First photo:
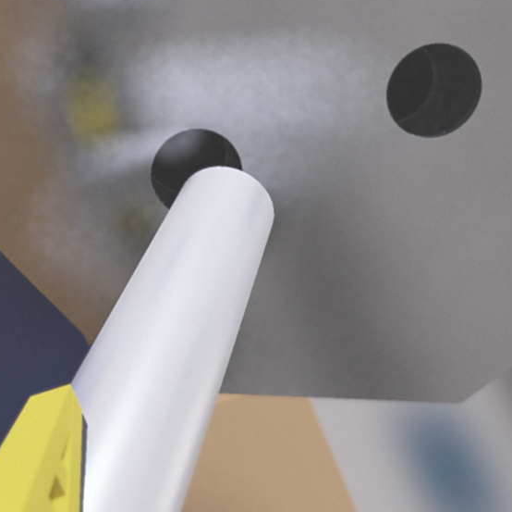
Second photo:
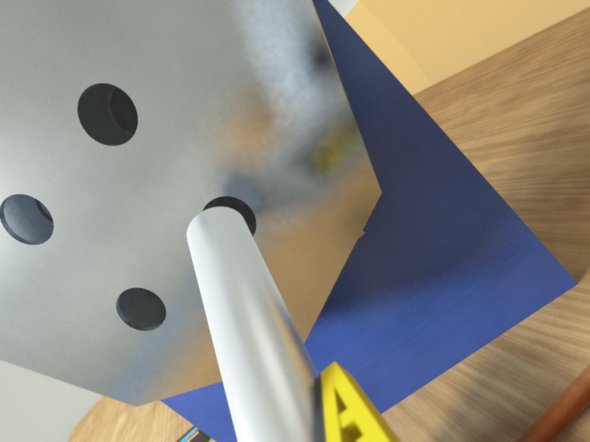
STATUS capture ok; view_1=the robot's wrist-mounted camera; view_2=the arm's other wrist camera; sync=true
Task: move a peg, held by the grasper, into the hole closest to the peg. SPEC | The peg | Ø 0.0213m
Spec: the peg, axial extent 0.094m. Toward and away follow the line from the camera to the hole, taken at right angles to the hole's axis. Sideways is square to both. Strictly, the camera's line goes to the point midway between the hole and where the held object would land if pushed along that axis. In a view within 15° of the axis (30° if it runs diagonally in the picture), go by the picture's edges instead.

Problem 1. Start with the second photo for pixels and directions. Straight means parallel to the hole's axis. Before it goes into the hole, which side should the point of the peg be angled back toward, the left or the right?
It should be angled back toward the right.

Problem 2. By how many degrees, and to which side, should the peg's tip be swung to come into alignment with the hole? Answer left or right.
27 degrees, right

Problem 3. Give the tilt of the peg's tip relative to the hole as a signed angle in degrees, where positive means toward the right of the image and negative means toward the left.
-27°

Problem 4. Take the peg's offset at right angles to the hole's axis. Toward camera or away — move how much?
4.6 mm away from the camera.
